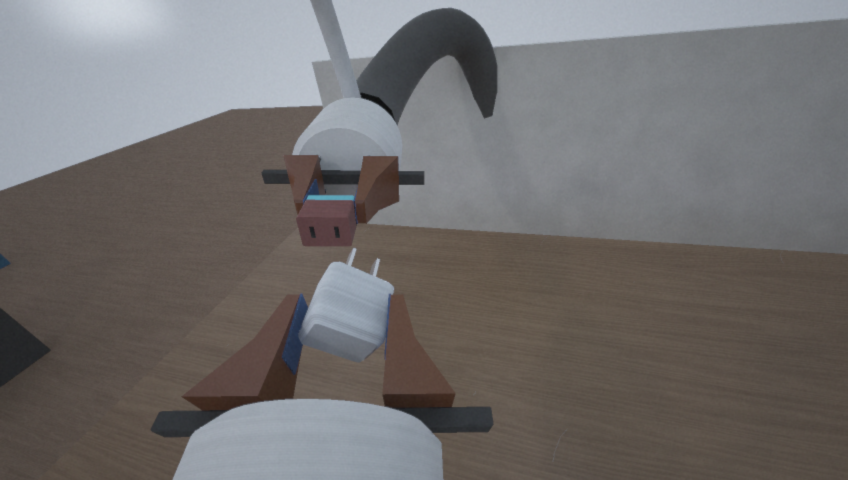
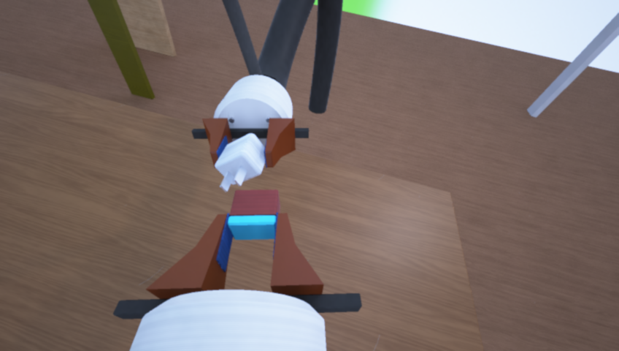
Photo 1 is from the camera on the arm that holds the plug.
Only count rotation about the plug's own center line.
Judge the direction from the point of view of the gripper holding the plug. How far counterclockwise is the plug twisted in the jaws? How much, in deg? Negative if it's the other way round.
-29.5
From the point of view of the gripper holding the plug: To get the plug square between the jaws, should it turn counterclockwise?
yes
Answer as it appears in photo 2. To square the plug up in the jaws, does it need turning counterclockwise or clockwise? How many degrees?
clockwise, 29.5°
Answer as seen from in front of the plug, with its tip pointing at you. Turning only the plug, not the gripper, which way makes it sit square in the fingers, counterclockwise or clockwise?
clockwise
